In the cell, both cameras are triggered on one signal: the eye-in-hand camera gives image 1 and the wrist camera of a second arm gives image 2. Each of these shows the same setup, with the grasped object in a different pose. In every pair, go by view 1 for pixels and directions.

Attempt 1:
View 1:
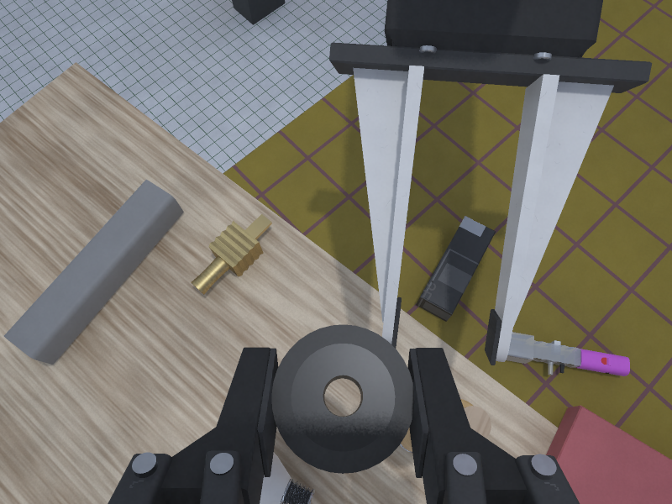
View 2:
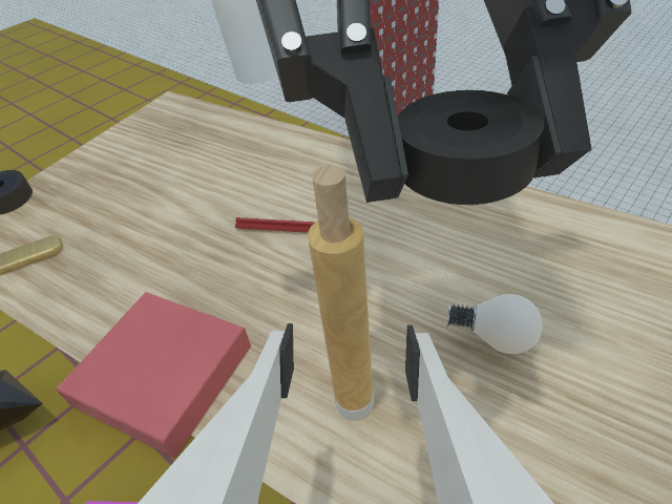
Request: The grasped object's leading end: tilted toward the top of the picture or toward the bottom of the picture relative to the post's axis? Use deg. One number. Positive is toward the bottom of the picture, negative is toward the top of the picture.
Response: -4
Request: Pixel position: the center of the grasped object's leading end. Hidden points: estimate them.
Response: [342, 397]
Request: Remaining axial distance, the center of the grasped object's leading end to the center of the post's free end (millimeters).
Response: 1.2 mm

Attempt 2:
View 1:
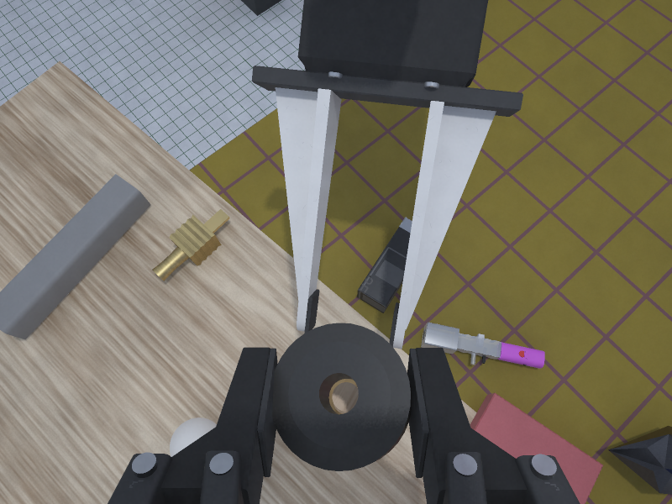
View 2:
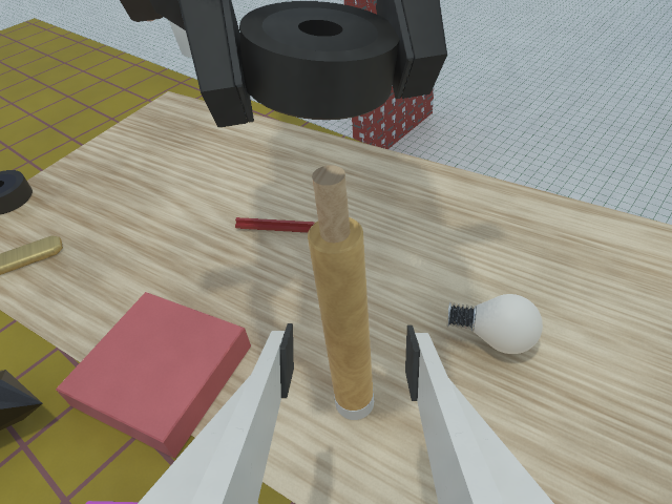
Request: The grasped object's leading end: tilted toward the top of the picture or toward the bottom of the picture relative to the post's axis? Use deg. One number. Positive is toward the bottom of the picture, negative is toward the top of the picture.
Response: 0
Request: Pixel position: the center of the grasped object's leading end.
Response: [346, 397]
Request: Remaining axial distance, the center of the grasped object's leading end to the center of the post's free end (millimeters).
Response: 24.3 mm

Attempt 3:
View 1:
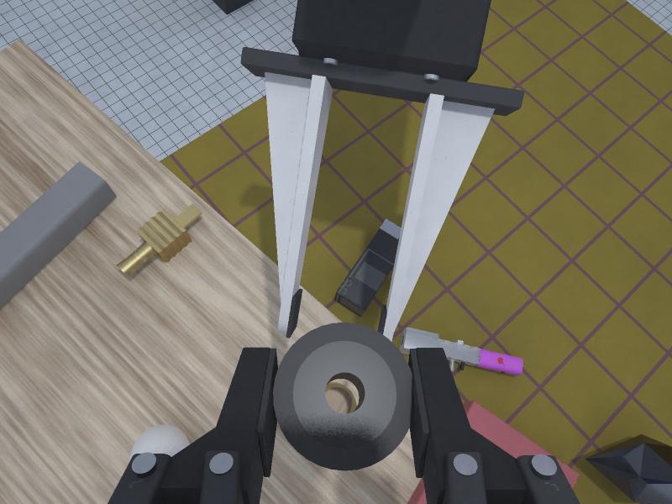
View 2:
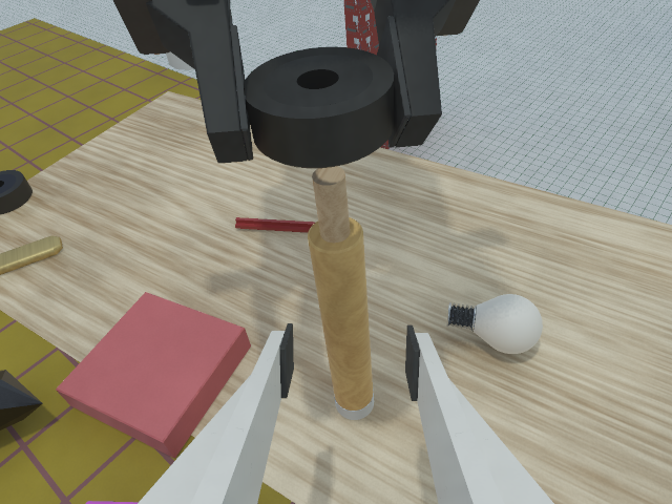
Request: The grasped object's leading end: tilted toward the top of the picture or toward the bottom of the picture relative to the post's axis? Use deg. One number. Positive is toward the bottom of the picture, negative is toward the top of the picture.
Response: 0
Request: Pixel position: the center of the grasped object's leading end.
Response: [340, 397]
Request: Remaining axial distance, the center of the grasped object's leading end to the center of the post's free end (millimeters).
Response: 14.0 mm
